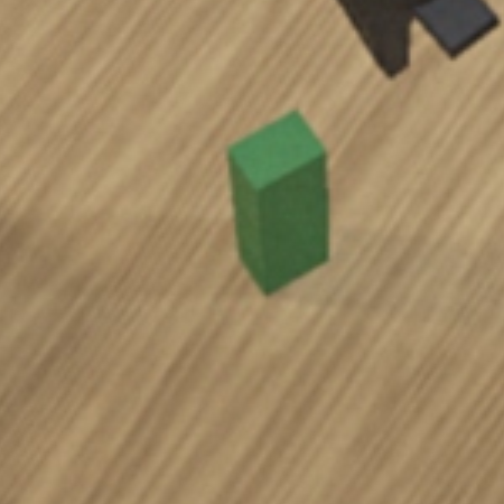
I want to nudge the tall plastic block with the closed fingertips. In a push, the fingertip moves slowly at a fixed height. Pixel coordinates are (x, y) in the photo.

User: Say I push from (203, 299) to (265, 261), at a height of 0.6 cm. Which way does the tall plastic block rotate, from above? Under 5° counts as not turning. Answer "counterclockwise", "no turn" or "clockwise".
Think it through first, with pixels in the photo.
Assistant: In the photo, it goes mostly right.
The center of mass is at (280, 206). Projected to the push's height, it's at (283, 251).
The push's line passes through the center of mass.
Pushing right, through the center of mass, slides it with almost no turn.
Answer: no turn
